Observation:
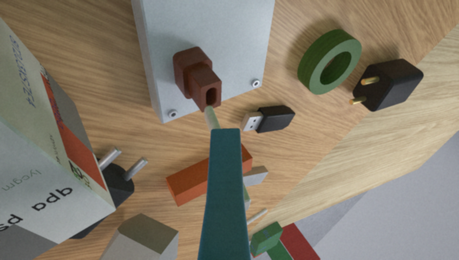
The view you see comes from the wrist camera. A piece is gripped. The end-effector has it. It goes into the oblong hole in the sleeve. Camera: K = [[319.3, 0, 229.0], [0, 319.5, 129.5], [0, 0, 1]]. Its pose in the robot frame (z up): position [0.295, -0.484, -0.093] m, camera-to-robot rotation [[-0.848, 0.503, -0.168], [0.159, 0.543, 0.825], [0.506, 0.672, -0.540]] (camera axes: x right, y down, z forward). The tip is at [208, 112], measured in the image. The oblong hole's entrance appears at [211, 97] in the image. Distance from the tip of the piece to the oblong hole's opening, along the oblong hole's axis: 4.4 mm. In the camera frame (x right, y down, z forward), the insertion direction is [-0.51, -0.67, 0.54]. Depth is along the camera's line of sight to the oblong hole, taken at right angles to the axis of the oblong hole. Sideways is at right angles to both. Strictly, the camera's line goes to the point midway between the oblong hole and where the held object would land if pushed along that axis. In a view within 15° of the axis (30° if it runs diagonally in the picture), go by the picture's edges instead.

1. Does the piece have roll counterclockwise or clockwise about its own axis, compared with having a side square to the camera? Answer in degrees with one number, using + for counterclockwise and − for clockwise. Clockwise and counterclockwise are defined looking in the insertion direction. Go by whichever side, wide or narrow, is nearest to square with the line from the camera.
-15

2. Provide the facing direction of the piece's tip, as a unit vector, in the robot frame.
[-0.20, 0.00, -0.98]

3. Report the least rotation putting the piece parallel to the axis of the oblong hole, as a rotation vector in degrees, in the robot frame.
[0, -11, 0]

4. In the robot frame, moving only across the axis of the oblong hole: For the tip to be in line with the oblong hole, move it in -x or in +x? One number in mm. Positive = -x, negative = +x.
4

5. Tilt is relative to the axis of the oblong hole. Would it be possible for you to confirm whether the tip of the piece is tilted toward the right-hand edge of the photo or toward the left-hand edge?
It is tilted toward the right-hand edge.

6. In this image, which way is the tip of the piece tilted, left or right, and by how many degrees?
Right, 11 degrees

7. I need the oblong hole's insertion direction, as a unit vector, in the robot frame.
[0.00, 0.00, -1.00]
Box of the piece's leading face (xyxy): [205, 105, 211, 117]
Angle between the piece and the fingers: 23 degrees
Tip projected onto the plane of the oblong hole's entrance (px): [202, 104]
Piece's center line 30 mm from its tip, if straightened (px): [251, 170]
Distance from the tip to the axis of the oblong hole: 4 mm
